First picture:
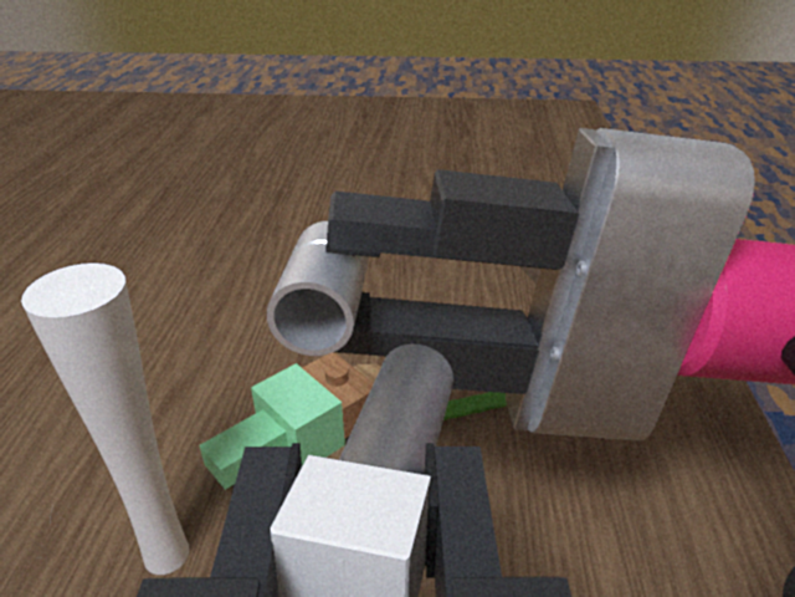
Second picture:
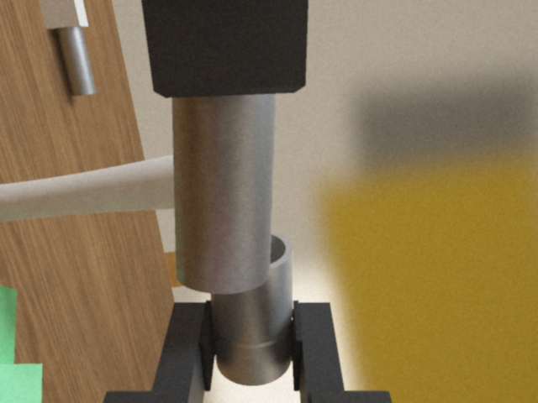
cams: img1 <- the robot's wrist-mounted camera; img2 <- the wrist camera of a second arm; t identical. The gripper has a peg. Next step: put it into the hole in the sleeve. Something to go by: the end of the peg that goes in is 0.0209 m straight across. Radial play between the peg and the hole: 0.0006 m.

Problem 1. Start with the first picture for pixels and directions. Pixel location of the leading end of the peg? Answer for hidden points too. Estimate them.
(417, 375)

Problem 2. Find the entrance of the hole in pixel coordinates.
(309, 320)

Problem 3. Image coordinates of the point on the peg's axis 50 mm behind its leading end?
(373, 499)

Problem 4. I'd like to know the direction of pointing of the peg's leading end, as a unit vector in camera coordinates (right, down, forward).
[0.22, -0.44, 0.87]

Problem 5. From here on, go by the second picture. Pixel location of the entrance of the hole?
(250, 248)

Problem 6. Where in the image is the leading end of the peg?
(223, 272)

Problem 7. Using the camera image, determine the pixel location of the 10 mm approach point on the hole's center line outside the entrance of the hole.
(248, 219)

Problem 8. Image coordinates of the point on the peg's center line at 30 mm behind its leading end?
(224, 138)

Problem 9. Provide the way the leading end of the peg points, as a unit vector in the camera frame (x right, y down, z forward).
[-0.03, 0.96, 0.26]

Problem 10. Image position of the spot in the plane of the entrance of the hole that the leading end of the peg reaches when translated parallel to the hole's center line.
(226, 321)

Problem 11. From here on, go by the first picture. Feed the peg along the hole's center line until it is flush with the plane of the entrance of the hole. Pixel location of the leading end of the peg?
(419, 348)

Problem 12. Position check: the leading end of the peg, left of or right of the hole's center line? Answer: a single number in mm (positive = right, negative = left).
34.2

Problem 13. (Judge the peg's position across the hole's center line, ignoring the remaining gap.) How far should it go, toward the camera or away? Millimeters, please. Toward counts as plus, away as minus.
+1.9 mm

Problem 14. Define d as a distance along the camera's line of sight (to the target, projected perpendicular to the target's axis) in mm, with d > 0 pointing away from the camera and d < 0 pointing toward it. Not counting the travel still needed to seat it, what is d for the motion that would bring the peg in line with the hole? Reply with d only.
-1.9

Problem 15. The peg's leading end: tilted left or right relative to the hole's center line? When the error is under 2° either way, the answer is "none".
right

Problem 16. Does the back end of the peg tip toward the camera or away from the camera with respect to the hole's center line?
toward

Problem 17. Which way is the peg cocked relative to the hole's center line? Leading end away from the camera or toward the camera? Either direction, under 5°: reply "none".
none
